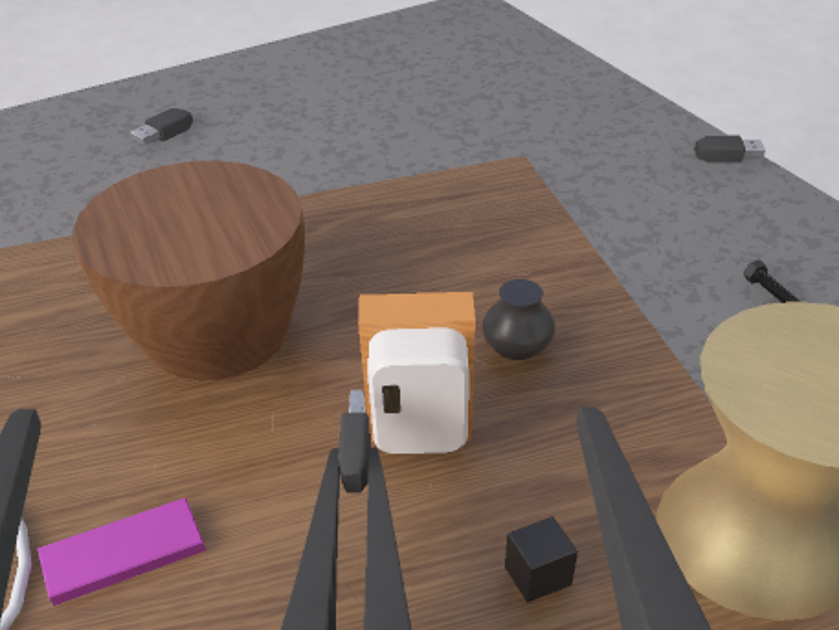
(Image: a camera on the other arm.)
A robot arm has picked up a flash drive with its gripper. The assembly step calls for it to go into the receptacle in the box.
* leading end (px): (358, 402)
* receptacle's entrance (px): (391, 399)
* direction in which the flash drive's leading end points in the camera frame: [0.00, -0.78, 0.62]
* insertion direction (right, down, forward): [-0.03, -0.76, 0.65]
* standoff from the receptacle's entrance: 0.6 cm
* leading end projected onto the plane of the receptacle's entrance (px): (358, 390)

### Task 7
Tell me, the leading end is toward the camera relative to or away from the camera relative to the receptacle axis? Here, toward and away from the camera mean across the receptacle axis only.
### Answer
toward

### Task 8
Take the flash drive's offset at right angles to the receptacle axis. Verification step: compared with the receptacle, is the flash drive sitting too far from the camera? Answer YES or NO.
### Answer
NO
